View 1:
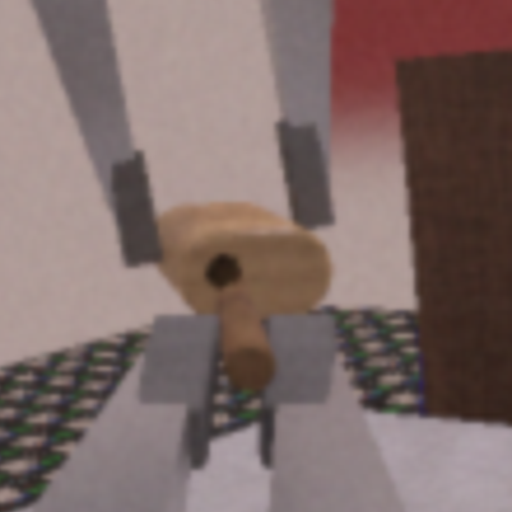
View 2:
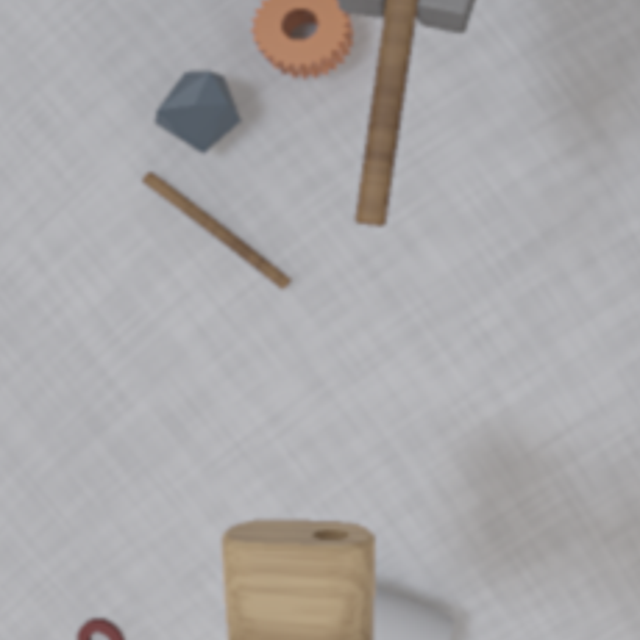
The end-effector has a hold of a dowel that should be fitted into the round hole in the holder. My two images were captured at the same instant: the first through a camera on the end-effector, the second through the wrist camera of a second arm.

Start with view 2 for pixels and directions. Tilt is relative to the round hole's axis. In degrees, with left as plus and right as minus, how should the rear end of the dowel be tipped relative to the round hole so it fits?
+7°

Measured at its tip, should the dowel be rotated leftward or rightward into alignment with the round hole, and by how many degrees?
Rightward, 7°

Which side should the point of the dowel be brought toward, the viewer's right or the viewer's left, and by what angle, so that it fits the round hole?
The viewer's right, 7°

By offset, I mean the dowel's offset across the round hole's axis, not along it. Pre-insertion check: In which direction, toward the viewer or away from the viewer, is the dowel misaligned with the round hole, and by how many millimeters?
Toward the viewer, 5 mm

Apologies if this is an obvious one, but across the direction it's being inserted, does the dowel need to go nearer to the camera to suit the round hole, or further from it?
further

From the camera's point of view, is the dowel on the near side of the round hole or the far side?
The near side.

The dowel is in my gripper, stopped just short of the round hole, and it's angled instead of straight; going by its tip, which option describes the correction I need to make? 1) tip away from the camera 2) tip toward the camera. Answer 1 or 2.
2

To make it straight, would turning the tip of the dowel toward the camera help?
Yes

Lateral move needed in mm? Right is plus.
-7 mm

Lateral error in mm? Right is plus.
7 mm
